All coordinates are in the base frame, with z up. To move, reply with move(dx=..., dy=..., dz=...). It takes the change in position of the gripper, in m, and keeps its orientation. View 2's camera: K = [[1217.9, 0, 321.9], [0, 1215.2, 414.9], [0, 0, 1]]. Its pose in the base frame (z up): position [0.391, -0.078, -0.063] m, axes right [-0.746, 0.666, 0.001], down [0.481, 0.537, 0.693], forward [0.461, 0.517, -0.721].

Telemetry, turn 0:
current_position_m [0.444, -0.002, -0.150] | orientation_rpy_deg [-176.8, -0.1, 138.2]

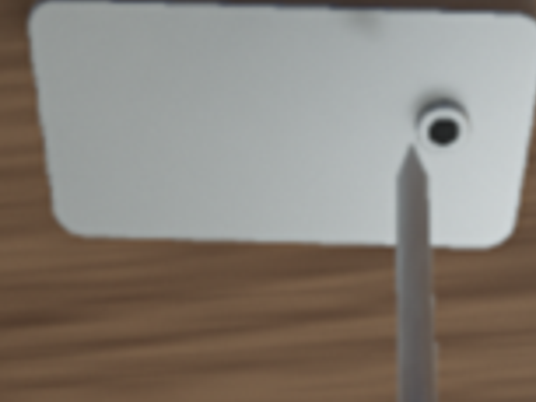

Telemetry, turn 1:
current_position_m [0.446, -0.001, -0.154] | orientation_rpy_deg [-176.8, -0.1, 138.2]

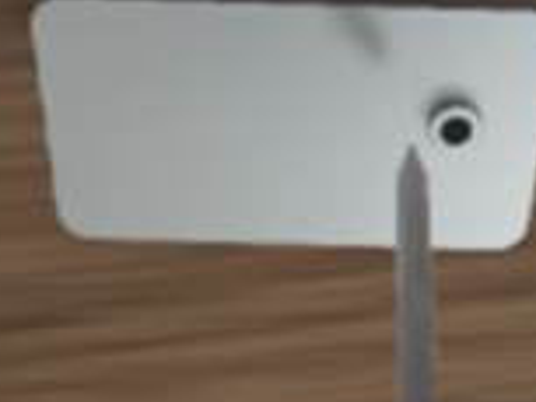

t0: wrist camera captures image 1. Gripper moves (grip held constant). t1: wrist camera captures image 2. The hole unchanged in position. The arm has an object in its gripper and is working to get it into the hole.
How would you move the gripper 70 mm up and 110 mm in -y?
move(dx=0.000, dy=-0.110, dz=0.070)
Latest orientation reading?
[-176.8, -0.1, 138.2]
